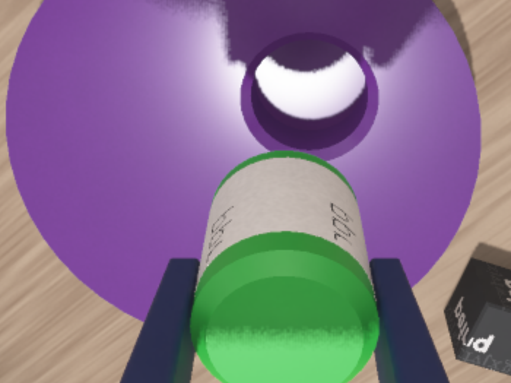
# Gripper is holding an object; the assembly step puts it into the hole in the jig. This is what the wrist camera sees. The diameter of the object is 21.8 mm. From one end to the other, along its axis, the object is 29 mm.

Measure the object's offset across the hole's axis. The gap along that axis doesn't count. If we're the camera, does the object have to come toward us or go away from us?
toward us
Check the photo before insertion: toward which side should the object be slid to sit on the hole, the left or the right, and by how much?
The right, 3.0 mm
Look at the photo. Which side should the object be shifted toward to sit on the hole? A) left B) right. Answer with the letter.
B
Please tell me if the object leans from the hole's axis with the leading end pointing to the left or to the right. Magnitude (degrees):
3 degrees left
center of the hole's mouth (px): (309, 100)
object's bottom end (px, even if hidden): (284, 210)
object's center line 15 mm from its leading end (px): (284, 268)
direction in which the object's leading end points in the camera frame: [0.00, -0.41, 0.91]
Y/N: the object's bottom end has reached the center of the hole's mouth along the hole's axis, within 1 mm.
no
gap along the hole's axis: 39.4 mm
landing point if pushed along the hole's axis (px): (293, 114)
